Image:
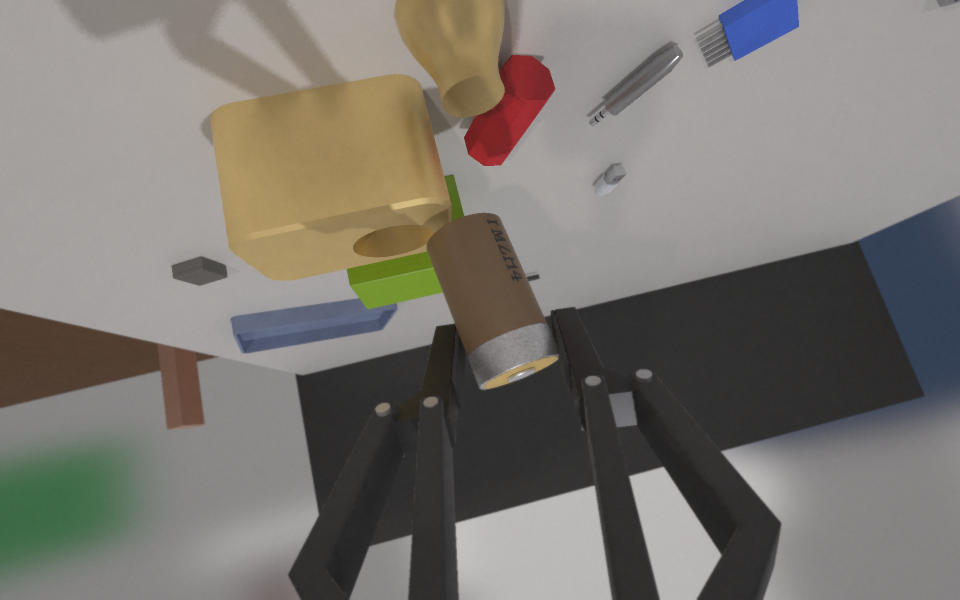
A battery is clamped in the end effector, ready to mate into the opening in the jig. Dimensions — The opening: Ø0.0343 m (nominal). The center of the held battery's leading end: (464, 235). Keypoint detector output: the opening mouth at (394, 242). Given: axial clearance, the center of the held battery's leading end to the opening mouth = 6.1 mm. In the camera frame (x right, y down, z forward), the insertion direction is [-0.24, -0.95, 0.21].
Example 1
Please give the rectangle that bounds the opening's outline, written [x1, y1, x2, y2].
[352, 224, 433, 257]
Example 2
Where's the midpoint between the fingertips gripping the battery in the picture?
(506, 330)
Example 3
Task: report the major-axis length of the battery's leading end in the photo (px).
80
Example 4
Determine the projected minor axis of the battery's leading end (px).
34
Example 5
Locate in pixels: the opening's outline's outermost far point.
(399, 254)
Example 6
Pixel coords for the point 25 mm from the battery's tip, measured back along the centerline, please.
(486, 288)
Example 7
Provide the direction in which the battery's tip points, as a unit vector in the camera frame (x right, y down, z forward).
[-0.36, -0.88, 0.30]
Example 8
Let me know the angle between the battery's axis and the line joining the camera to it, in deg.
65
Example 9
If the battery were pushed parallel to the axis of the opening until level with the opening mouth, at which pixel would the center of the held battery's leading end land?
(460, 221)
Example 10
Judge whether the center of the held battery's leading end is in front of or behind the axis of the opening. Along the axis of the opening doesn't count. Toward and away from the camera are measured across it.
In front
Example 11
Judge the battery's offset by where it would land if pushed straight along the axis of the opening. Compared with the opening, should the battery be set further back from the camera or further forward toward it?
Further back
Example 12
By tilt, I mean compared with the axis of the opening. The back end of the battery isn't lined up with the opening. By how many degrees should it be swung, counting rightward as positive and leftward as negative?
-7°
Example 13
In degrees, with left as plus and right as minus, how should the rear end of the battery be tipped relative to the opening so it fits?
+7°
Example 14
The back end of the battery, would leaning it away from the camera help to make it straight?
Yes
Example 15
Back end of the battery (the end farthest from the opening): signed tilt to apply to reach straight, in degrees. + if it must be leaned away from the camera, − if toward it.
6°
